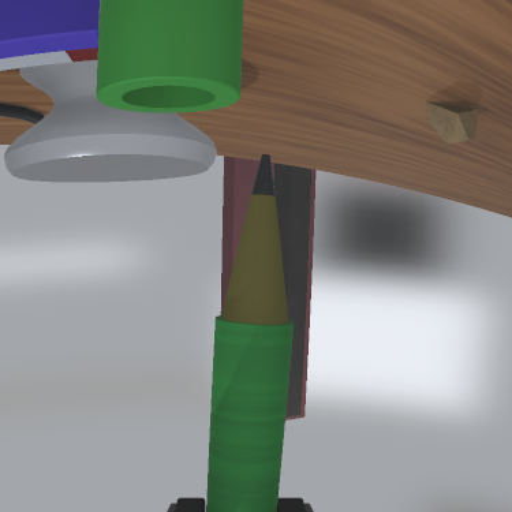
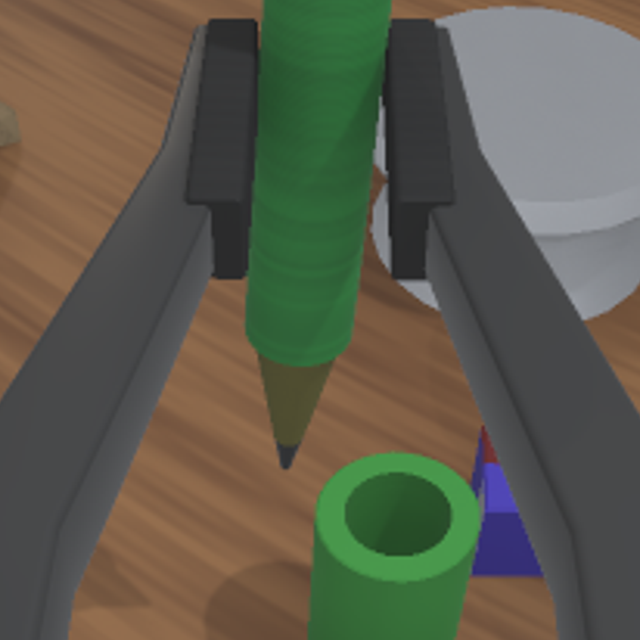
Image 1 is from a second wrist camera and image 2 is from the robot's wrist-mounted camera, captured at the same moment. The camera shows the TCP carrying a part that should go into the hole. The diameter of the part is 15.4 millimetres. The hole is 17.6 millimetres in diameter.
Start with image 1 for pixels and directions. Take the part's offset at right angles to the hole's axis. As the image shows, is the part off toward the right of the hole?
Yes

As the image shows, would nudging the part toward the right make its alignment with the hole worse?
Yes

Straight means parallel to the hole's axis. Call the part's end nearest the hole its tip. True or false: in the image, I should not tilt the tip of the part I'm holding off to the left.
False

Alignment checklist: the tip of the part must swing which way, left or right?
left
